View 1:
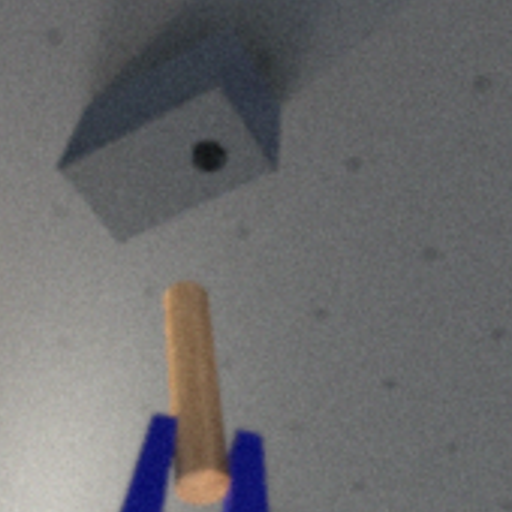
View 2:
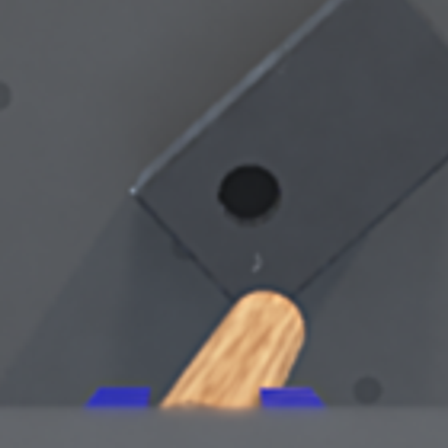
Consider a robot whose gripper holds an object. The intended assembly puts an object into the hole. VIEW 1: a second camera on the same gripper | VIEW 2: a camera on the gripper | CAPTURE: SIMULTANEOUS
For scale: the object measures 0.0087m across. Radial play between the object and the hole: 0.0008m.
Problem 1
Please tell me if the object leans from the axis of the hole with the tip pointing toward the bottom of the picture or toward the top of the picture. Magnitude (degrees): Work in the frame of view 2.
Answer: 0°
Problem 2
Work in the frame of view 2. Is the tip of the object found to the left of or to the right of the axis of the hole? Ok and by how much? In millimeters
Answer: 0.5 mm left
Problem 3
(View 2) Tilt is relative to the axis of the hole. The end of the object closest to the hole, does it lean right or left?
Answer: It leans right.
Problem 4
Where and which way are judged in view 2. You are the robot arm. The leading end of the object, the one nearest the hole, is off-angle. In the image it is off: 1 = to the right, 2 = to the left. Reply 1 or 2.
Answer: 1
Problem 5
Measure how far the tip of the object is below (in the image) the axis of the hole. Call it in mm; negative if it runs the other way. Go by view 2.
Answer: 7.2
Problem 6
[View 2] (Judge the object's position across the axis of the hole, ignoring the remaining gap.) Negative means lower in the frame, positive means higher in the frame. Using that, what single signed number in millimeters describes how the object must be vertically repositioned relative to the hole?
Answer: +7.2 mm
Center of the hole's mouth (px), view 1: (209, 156)
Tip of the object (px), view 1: (186, 297)
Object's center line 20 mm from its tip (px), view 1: (193, 373)
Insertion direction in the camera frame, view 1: [0.10, -0.58, 0.81]
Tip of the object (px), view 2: (265, 330)
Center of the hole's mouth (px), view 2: (249, 195)
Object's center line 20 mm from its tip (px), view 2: (237, 376)
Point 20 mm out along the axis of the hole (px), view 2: (254, 212)
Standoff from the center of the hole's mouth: 66.4 mm
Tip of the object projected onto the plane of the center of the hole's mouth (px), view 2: (246, 240)
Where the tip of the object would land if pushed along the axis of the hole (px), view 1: (215, 134)
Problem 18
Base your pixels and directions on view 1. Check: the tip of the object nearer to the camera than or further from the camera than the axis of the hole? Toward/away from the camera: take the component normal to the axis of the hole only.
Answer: Nearer
